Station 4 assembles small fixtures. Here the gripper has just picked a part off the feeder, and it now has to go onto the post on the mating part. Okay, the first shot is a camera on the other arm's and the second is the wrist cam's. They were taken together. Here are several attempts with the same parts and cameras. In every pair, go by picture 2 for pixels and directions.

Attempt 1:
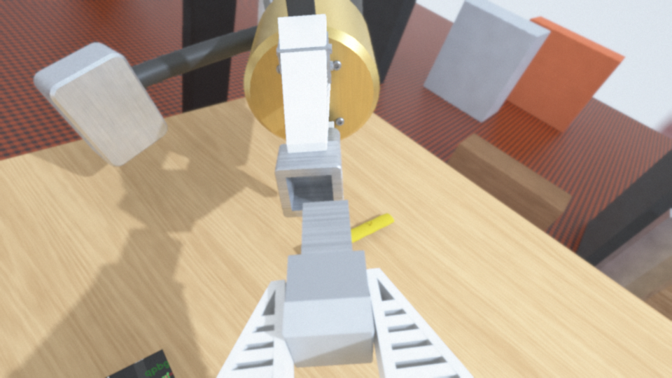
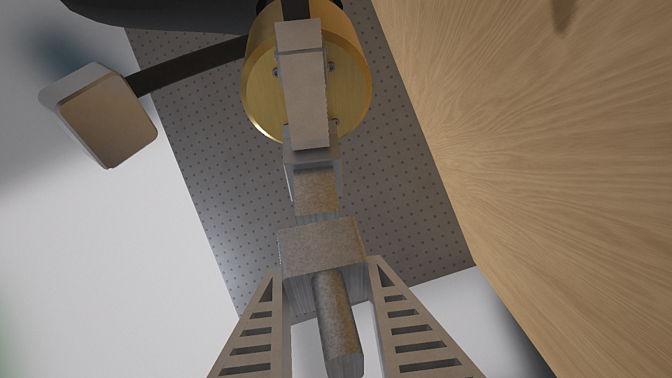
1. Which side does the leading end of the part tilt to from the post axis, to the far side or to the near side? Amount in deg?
Near side, 1 deg
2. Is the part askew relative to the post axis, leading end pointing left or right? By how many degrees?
Left, 6 deg
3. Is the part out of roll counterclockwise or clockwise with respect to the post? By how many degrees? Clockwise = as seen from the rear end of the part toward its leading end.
0 deg
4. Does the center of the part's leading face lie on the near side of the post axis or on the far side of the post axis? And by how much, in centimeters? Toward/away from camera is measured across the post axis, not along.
Near side, 0.6 cm
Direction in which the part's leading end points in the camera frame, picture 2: [-0.20, -0.73, 0.66]

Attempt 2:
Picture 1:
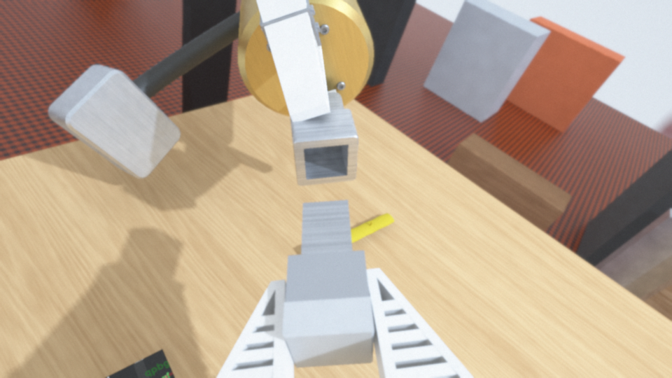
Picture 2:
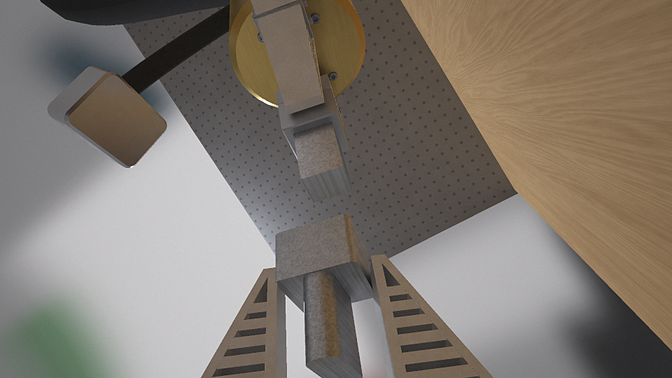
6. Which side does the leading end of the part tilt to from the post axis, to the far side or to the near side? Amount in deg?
Far side, 5 deg
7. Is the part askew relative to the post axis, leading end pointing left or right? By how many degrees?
Right, 4 deg
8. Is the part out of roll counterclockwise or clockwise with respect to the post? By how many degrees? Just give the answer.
Counterclockwise, 3 deg
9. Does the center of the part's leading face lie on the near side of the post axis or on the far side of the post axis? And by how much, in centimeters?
Far side, 0.2 cm
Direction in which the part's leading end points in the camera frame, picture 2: [-0.10, -0.73, 0.67]
